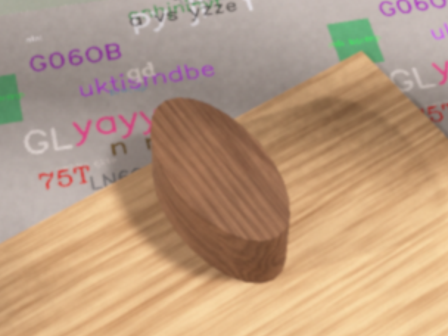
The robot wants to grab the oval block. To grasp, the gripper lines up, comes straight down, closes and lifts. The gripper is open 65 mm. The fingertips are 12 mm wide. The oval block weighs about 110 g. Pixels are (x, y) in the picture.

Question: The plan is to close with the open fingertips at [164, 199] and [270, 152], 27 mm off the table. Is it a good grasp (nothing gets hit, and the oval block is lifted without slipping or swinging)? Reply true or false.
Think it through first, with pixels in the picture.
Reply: Way in: clear.
The fingers overlap it by 14 mm from their tips.
Width at the pads: 52 mm
Once gripped, the pads press on it head-on.
Weight: about 110 g
Center of mass: [218, 189], 4 mm horizontally from the middle of where it's gripped
The pads can hold that.
Answer: true
